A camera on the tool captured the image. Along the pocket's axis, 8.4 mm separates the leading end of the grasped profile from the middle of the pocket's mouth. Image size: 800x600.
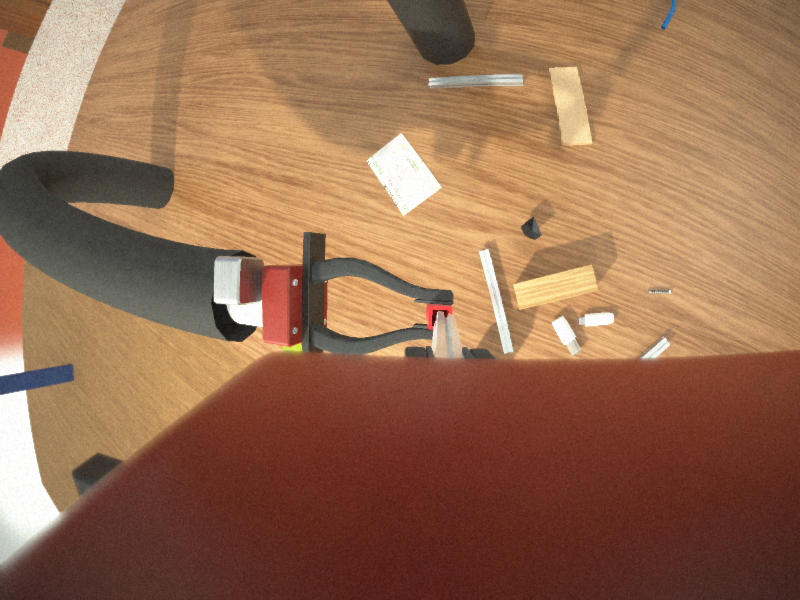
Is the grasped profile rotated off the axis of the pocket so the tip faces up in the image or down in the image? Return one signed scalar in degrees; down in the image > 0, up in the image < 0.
0

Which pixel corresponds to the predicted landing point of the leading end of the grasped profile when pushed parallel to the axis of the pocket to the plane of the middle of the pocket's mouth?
[442, 318]

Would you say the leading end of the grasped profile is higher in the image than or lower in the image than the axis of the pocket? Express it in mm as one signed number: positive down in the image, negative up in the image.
0.1

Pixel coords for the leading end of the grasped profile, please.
[443, 320]

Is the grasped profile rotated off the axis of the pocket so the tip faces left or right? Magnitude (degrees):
Right, 4°

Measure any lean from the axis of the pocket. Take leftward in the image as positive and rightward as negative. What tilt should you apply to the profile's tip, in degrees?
4°

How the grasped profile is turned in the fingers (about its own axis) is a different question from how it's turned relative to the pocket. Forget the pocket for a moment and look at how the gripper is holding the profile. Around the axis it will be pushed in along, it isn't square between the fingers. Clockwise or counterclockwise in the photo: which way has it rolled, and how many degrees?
clockwise, 12 degrees

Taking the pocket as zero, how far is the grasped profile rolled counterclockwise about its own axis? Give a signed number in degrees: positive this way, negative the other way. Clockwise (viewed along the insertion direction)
-12

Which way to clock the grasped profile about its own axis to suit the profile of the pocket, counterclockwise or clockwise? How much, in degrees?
Counterclockwise, 12°

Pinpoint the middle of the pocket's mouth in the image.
[440, 318]

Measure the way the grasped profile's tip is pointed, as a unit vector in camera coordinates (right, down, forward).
[0.11, -0.11, 0.99]

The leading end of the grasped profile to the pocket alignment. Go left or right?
Left

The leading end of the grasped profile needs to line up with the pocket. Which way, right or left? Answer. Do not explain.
Left

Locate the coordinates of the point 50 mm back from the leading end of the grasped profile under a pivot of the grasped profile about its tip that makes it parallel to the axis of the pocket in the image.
[451, 338]
